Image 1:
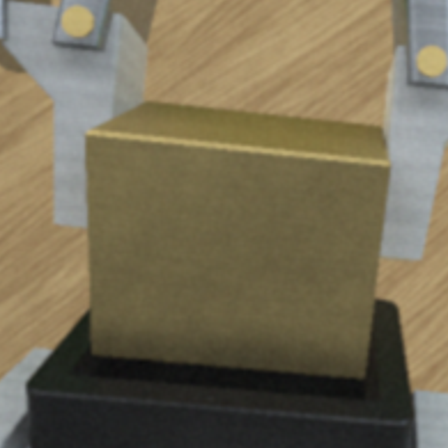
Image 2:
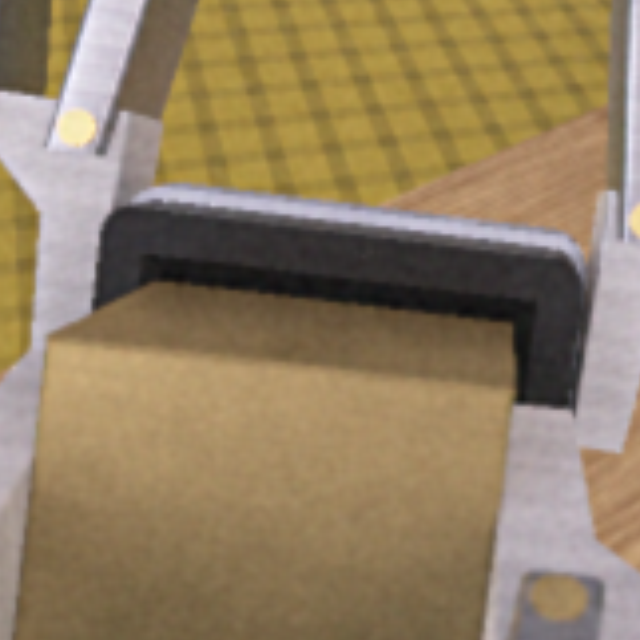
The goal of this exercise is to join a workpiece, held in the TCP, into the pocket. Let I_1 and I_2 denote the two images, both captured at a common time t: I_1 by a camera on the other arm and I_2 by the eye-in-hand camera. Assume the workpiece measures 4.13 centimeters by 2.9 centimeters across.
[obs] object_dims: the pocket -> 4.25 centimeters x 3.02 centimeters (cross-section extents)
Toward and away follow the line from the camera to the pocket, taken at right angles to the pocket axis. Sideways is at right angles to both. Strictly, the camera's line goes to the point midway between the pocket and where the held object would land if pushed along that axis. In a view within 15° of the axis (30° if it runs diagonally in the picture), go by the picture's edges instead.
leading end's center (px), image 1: (243, 327)
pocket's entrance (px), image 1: (242, 336)
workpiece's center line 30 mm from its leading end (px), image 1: (252, 156)
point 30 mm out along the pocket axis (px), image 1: (251, 167)
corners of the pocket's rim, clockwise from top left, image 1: (142, 290), (363, 311), (366, 393), (86, 369)
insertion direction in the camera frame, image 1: [-0.11, 0.93, 0.36]
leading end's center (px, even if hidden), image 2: (321, 424)
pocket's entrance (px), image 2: (323, 420)
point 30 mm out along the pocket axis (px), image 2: (275, 502)
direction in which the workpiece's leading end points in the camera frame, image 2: [-0.04, -0.04, 1.00]
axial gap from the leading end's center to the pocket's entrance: 1.8 mm
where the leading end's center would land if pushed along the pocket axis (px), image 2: (323, 420)
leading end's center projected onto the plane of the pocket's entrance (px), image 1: (242, 336)
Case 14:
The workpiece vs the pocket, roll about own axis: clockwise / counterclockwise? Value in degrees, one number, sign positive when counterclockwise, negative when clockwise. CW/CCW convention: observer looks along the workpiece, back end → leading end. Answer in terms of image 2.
0.0
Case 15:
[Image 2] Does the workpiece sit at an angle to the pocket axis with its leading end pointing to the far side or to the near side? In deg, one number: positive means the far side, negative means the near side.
0.0
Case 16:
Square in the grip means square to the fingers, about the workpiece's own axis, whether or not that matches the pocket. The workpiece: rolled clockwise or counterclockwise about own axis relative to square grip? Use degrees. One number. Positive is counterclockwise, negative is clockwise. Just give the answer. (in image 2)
0.0
